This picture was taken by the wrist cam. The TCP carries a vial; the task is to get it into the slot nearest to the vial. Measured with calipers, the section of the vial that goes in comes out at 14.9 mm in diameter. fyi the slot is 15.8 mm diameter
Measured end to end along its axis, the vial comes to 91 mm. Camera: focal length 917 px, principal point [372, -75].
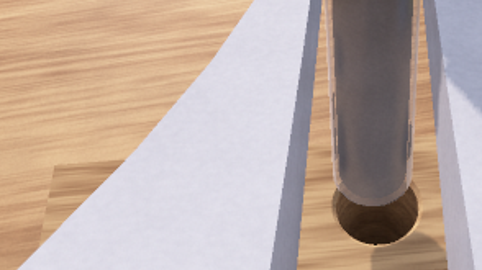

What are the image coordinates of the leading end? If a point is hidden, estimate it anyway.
[372, 174]
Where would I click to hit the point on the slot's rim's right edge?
[418, 205]
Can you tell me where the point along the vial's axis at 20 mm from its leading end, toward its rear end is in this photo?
[372, 107]
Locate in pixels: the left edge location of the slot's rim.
[335, 204]
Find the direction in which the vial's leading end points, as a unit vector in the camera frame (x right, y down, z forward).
[0.00, 0.76, 0.65]
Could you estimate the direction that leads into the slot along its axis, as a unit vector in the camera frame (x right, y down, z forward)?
[0.00, 0.76, 0.65]
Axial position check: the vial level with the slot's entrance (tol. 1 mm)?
No
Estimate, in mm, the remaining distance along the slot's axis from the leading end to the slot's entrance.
6.5 mm
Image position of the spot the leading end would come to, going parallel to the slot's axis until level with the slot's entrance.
[372, 194]
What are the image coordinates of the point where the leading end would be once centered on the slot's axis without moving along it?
[377, 185]
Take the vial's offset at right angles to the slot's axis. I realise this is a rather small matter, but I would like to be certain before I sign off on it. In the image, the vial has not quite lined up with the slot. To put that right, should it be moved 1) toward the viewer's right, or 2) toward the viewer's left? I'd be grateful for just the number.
1
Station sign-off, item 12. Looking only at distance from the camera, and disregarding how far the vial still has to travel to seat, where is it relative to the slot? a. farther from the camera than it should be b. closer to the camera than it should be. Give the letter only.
a
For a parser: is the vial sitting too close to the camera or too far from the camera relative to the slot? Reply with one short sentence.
It is too far from the camera.
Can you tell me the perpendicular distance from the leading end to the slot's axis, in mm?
2.5
